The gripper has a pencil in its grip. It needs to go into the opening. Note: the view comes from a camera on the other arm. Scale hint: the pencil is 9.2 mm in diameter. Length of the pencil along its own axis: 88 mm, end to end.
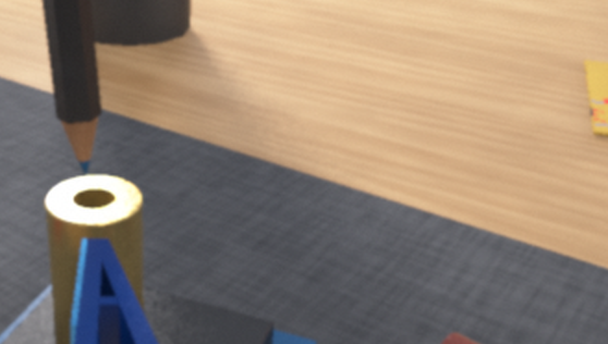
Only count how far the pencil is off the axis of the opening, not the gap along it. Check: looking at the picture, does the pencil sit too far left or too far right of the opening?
Too far left
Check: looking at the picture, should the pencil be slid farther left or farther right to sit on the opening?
Farther right
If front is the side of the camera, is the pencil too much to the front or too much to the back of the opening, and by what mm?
Too much to the front, 4.6 mm.
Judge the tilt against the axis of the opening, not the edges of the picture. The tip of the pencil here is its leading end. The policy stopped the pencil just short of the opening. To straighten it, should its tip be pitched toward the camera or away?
Its tip should be pitched away from the camera.
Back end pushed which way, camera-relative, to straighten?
Toward the camera.
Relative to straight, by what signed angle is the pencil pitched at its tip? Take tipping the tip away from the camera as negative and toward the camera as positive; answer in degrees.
+4°
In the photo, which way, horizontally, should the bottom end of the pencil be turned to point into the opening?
Left
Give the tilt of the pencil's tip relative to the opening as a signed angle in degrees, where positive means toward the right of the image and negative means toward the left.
+3°
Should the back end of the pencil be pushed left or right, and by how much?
Right, 3°
